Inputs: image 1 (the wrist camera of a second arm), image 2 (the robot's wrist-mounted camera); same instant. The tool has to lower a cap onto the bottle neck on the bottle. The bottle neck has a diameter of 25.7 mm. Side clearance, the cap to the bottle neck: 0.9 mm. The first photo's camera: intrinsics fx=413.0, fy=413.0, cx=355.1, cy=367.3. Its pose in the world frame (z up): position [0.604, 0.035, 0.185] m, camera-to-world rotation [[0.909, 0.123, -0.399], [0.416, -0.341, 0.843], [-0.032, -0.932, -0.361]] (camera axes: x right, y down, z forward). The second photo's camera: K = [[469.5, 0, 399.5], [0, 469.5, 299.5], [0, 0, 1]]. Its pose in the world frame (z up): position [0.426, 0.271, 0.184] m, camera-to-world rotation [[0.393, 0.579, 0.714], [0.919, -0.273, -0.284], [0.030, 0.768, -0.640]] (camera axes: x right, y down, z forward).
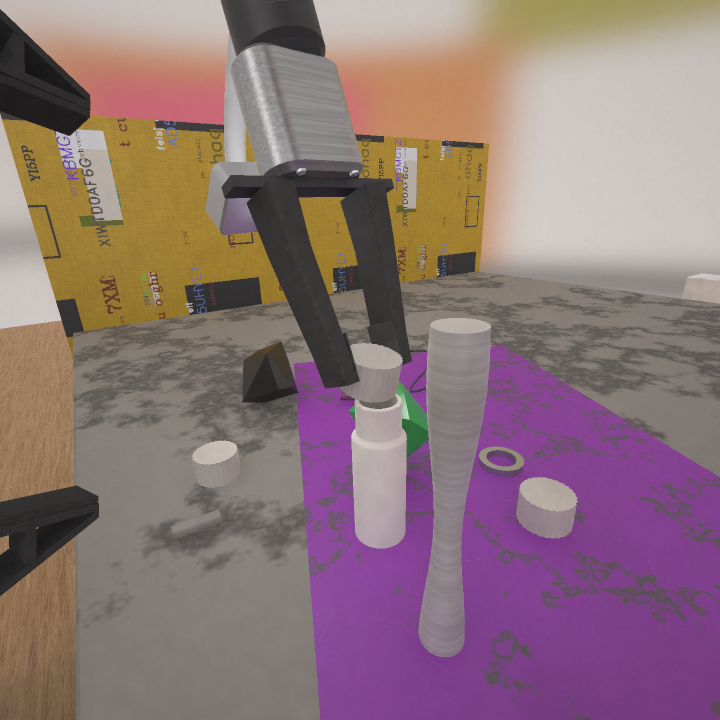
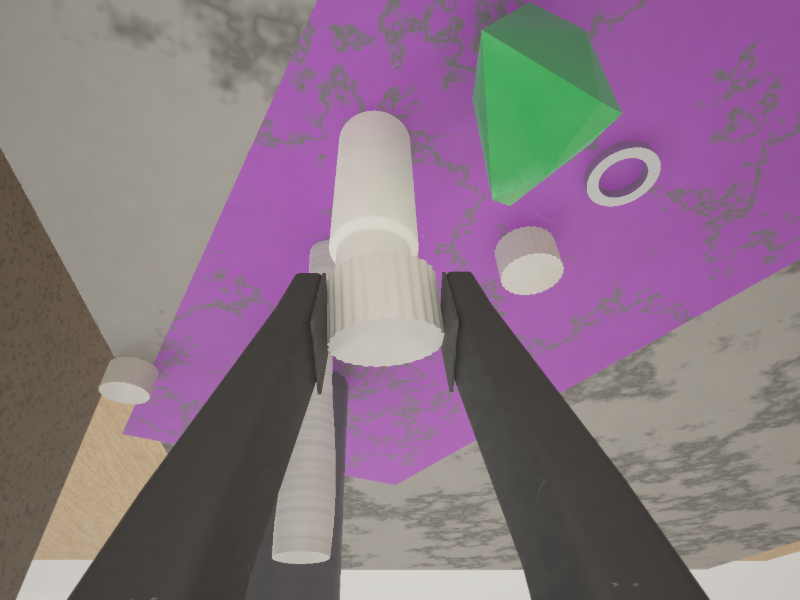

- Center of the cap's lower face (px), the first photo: (367, 387)
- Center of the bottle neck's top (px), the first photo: (378, 400)
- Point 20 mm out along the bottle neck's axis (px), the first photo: (377, 365)
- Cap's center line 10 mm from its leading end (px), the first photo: (370, 371)
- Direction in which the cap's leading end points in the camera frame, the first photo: [-0.13, 0.89, 0.44]
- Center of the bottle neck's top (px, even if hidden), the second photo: (373, 298)
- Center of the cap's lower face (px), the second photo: (381, 283)
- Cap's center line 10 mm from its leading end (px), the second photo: (384, 313)
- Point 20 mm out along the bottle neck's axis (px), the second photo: (373, 351)
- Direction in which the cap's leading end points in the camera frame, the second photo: [-0.09, -0.87, 0.49]
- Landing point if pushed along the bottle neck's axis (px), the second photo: (381, 275)
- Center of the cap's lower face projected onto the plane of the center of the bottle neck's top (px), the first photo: (367, 392)
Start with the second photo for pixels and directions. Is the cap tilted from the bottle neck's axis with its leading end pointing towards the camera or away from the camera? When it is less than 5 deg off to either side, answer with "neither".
Towards
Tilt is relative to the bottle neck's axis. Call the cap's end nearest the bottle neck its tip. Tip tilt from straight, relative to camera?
10° toward the camera.
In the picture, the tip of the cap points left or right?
left
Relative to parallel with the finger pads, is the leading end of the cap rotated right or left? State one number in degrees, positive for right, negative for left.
-4
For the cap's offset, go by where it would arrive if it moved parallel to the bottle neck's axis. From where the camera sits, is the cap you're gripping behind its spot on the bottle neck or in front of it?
In front
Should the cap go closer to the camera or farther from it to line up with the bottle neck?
Farther
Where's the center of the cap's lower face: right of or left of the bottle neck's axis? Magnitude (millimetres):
2.4 mm right
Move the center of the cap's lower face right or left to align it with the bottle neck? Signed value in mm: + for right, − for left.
-2.4
